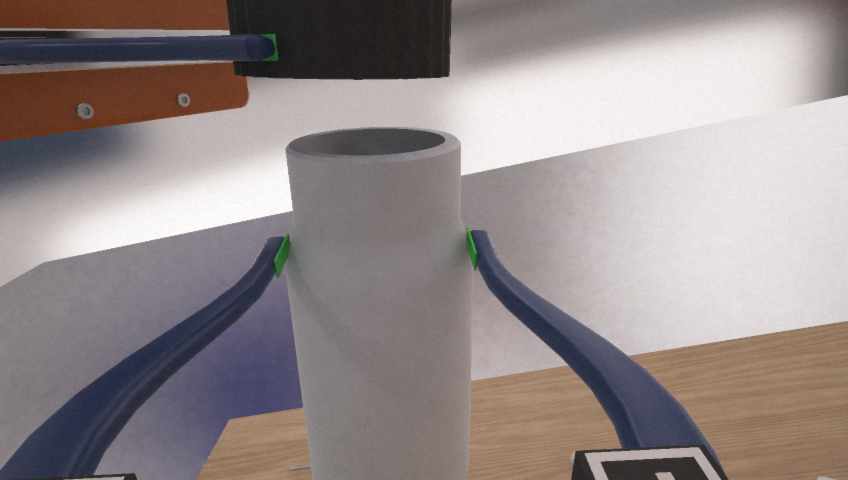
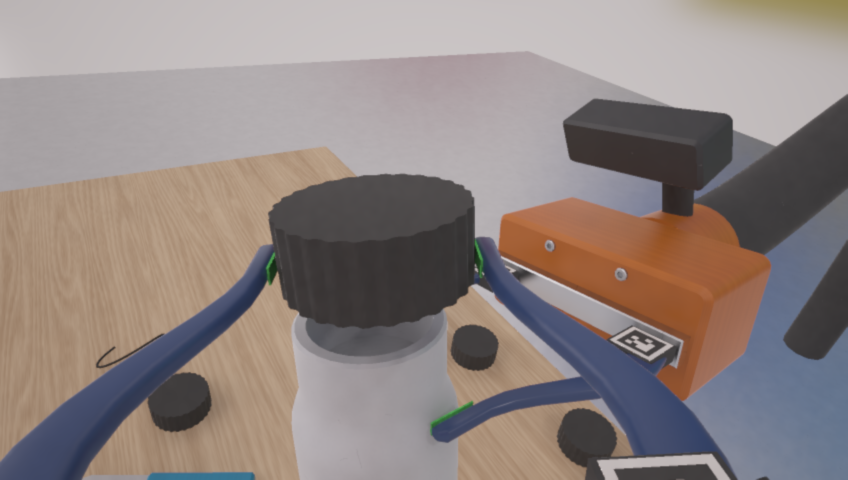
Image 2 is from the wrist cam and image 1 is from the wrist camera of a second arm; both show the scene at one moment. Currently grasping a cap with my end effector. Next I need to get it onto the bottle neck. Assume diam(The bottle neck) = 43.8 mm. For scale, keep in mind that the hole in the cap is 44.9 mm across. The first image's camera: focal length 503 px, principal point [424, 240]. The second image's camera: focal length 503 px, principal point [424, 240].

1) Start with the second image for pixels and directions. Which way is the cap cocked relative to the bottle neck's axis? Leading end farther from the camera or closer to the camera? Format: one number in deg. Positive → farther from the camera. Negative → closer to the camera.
-1
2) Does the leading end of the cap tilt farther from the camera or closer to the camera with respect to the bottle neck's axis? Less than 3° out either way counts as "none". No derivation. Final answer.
none
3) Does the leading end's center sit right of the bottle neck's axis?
Yes
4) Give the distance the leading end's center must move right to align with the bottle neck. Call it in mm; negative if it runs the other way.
-3.3
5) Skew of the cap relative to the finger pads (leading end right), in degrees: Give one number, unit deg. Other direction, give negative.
2
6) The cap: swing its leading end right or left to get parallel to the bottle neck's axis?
Left
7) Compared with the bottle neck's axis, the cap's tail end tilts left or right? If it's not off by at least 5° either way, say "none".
none
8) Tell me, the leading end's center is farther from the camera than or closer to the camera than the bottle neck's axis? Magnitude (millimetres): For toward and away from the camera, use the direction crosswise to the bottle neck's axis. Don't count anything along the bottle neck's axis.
Closer, 5.1 mm
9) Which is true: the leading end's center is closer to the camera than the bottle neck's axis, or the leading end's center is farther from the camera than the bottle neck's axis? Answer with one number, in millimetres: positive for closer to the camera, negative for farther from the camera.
5.1
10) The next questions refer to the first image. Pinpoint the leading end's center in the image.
[345, 74]
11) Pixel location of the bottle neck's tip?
[374, 140]
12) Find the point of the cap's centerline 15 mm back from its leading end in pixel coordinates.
[342, 5]
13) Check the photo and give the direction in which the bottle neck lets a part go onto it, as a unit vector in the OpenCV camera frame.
[0.02, 0.93, 0.37]
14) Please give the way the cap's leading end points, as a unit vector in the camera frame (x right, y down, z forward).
[-0.01, 0.94, 0.35]
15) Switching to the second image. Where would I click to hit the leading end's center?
[379, 275]
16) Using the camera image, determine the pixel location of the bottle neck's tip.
[370, 317]
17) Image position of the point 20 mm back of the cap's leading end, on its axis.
[372, 203]
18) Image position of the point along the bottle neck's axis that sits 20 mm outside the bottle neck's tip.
[365, 253]
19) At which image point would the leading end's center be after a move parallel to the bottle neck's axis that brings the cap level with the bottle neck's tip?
[382, 326]
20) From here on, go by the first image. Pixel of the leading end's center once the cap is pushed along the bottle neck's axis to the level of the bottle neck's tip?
[349, 141]
